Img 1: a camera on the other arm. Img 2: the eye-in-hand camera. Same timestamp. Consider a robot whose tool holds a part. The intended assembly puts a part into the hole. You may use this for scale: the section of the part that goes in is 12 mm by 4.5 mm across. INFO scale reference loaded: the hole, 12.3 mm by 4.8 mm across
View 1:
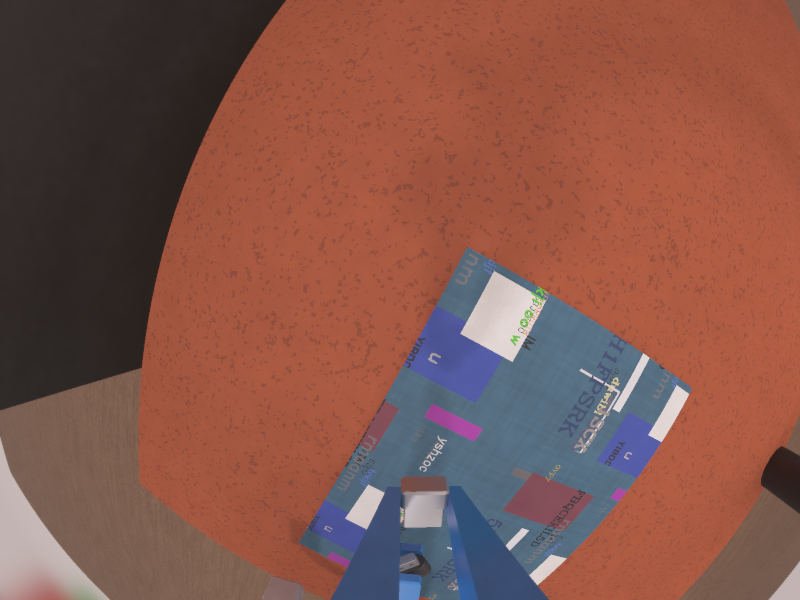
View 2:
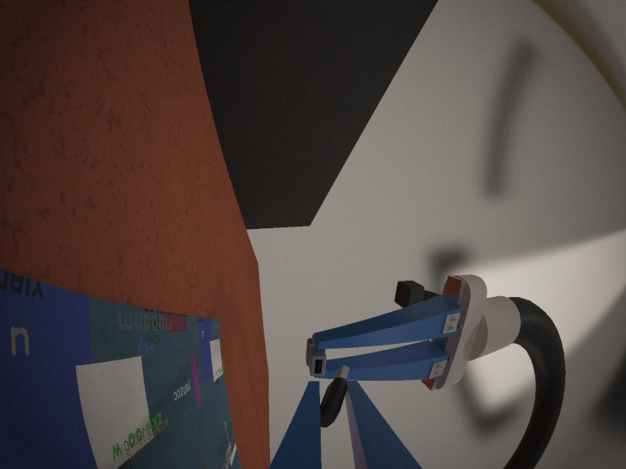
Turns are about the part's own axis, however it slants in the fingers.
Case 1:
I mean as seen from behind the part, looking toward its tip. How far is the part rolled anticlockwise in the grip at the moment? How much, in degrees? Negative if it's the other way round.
-21
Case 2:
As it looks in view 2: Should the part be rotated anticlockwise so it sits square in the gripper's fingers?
yes
